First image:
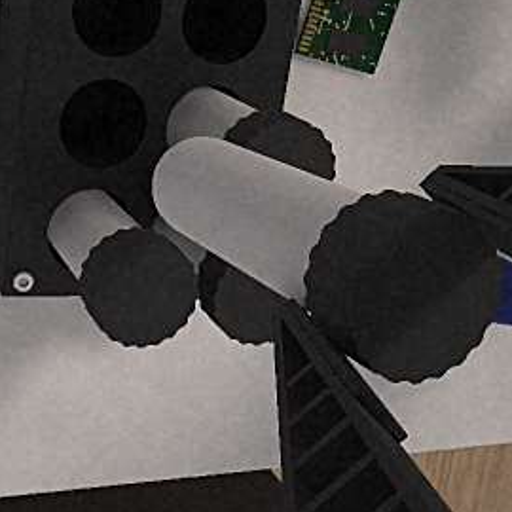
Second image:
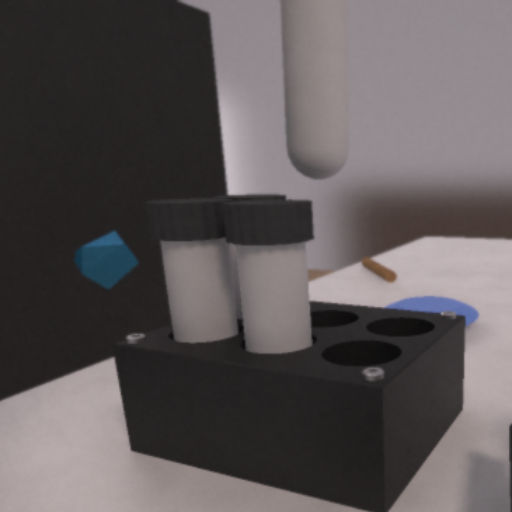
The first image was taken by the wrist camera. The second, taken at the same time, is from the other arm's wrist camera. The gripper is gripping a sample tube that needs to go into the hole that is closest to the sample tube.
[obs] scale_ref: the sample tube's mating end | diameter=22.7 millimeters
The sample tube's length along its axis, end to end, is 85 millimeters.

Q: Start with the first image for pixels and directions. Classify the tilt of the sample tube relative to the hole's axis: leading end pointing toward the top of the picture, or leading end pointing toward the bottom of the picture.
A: down
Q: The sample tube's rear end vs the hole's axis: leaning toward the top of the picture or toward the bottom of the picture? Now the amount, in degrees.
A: up, 4°
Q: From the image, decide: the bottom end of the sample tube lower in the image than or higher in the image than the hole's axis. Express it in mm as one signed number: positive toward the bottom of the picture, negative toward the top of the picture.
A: -1
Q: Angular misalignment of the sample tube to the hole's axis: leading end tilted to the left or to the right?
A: left
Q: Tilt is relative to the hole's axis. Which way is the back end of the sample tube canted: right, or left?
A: It's canted right.
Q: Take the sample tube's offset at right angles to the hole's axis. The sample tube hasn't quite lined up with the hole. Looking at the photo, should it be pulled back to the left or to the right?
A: It should be pulled back to the left.
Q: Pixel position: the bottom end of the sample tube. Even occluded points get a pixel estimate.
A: (180, 176)
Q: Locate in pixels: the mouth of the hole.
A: (103, 124)
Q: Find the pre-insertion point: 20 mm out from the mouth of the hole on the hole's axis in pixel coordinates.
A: (126, 142)
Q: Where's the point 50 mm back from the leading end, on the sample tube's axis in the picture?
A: (299, 234)
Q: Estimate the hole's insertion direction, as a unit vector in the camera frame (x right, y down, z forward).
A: [-0.26, -0.28, 0.92]
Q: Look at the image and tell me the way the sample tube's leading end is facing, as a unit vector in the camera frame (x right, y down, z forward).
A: [-0.32, -0.21, 0.92]
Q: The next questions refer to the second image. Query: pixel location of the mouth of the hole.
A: (326, 318)
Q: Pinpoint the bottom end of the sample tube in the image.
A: (318, 178)
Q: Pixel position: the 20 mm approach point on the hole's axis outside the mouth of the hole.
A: (323, 269)
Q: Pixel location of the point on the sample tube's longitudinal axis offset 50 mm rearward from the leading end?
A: (315, 24)
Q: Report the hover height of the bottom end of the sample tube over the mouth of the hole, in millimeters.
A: 54 mm
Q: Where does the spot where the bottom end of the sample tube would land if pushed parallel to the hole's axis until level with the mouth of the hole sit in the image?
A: (326, 319)
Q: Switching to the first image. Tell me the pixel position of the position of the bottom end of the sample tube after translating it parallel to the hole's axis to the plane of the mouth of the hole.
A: (108, 121)
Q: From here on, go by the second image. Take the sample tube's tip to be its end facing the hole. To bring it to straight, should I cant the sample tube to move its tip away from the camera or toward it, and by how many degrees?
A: Tip toward the camera, 5°
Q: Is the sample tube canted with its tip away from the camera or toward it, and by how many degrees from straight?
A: Tip away from the camera, 5°
